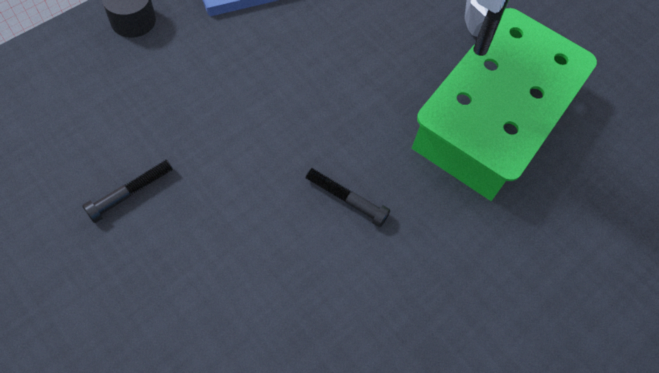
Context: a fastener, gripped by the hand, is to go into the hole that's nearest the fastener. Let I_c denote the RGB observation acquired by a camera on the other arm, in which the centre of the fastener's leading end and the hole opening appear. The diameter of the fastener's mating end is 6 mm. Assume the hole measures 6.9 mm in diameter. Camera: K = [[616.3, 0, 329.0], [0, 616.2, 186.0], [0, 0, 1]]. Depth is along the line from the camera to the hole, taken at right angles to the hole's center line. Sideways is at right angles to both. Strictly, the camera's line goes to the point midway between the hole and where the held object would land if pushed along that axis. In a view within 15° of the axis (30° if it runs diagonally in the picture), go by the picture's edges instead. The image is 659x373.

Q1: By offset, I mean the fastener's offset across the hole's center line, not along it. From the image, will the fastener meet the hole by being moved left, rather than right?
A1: No
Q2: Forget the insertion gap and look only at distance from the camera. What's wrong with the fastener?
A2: Too far from the camera.
